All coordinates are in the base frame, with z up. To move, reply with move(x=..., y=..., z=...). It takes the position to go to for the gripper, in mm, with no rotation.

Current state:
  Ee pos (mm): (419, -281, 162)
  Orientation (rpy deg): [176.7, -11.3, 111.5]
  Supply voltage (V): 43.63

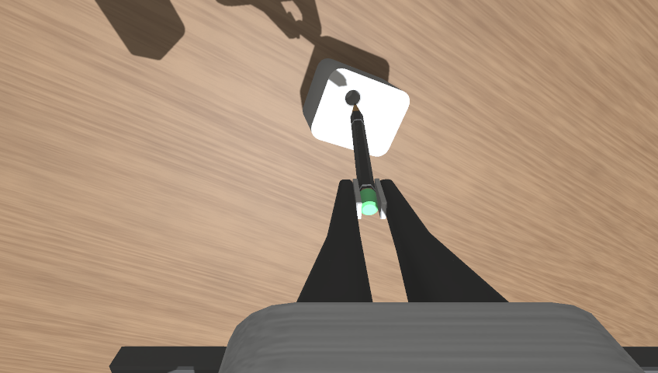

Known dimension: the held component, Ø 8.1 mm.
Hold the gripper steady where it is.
move(x=419, y=-281, z=162)
